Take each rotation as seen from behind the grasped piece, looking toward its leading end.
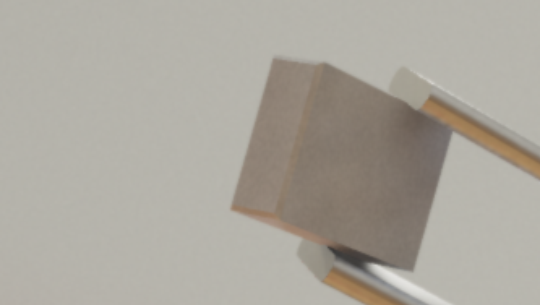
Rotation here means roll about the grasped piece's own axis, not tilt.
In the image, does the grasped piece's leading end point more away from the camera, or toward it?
Toward

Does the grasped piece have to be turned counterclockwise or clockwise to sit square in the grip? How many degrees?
17 deg counterclockwise

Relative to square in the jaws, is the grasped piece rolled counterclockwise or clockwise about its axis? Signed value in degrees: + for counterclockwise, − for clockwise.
-17
